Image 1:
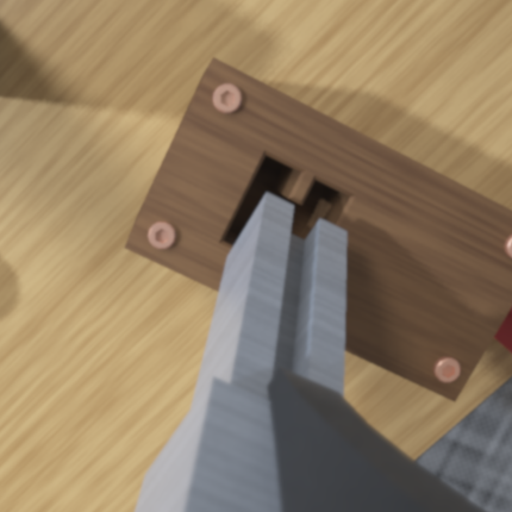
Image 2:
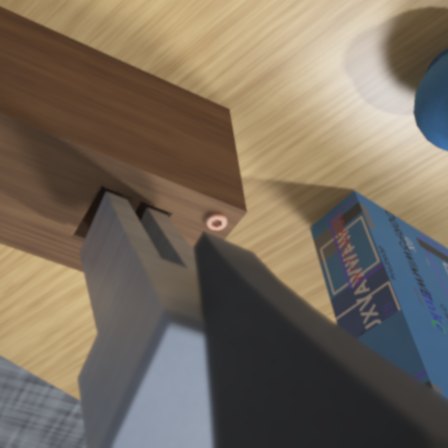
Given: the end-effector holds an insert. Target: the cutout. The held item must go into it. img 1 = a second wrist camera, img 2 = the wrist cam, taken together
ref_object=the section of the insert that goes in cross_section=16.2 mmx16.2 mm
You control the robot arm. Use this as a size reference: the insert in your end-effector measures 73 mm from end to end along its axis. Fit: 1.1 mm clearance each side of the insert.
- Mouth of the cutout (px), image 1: (286, 219)
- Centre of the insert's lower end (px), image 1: (285, 241)
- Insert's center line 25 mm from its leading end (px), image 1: (273, 330)
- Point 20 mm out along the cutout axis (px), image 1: (305, 235)
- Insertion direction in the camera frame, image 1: [-0.03, -0.23, 0.97]
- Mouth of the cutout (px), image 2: (120, 225)
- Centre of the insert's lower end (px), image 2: (123, 232)
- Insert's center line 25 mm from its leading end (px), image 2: (141, 272)
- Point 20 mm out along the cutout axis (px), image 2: (115, 286)
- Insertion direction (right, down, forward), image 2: [0.03, -0.61, 0.79]
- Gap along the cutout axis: 6.1 mm
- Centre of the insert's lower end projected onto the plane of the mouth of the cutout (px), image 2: (124, 215)
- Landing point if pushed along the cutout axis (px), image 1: (280, 236)
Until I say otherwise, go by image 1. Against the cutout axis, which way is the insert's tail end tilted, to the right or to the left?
Left
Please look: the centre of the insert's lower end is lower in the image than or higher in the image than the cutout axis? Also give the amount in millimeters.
3.3 mm lower
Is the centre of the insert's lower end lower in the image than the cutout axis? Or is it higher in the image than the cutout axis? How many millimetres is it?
3.3 mm lower
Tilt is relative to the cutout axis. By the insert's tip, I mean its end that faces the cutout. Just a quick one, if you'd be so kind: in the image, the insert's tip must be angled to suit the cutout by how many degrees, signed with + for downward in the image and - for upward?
+24.8°
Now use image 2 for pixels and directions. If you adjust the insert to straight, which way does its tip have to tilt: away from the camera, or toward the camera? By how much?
Toward the camera, 26.0 degrees
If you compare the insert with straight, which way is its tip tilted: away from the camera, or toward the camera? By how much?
Away from the camera, 26.0 degrees
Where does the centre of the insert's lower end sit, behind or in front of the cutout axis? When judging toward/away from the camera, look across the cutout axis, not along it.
In front
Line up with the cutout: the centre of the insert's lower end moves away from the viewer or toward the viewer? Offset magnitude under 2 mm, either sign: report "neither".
Away
